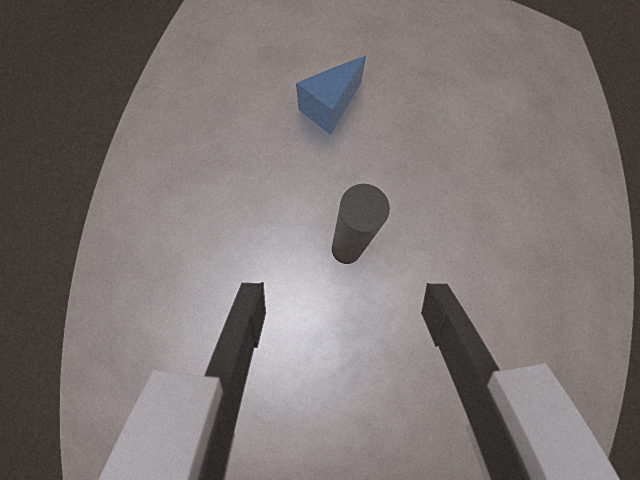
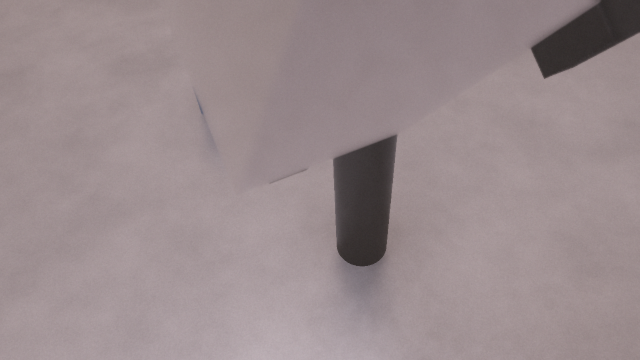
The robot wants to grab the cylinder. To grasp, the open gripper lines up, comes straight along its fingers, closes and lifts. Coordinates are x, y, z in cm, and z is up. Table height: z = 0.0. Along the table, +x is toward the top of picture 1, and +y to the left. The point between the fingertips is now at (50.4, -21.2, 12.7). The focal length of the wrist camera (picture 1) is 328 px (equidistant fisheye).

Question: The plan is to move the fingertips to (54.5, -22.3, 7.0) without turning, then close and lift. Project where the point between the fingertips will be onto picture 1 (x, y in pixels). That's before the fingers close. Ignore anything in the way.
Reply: (355, 231)

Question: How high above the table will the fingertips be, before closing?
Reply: 7.0 cm

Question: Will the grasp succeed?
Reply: Yes.

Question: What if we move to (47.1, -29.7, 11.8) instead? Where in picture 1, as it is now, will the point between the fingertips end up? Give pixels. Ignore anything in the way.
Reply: (525, 362)

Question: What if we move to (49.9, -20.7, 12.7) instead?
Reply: (332, 313)

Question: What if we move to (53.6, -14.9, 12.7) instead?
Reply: (190, 219)

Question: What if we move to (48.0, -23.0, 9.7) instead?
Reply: (378, 352)

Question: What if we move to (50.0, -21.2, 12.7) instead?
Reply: (346, 309)

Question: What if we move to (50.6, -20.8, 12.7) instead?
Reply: (336, 296)

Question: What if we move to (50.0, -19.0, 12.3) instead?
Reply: (288, 309)

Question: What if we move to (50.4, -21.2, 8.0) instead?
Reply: (338, 302)
